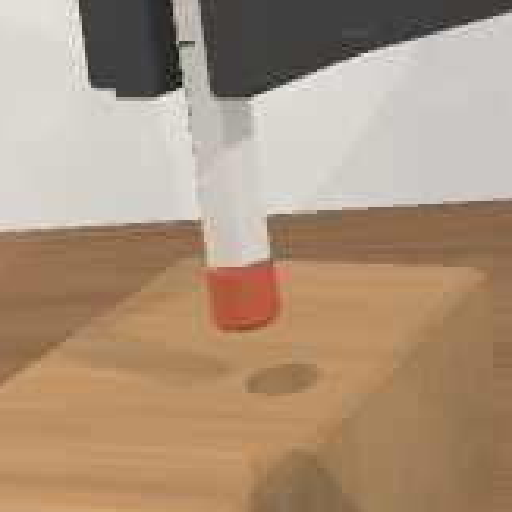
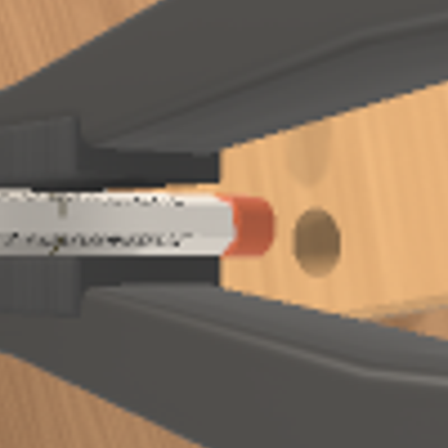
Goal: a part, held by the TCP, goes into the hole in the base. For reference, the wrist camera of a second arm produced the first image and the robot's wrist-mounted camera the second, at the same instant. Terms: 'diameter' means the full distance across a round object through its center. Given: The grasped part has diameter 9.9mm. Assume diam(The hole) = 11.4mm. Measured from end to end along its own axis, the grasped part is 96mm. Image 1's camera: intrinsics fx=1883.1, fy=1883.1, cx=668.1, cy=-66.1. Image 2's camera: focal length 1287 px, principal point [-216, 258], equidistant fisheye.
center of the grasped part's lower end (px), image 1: [247, 322]
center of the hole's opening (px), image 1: [284, 379]
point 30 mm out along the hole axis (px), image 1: [265, 180]
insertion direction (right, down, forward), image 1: [0.06, 0.98, 0.17]
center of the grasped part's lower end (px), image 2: [259, 227]
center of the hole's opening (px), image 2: [316, 243]
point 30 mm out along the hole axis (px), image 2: [176, 252]
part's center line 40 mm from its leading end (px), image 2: [57, 223]
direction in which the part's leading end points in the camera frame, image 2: [0.92, 0.00, 0.38]
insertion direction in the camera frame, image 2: [0.93, -0.06, 0.37]
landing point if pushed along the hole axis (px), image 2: [301, 224]
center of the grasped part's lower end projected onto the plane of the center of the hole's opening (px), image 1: [253, 386]

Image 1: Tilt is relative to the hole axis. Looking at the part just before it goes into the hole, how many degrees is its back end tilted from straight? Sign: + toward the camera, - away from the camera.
-3°

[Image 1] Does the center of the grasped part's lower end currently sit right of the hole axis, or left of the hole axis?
left

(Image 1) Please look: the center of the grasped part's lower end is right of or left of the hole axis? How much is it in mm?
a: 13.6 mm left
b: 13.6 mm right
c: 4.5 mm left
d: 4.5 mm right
c

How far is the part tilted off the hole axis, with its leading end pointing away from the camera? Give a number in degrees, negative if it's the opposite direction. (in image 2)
+1
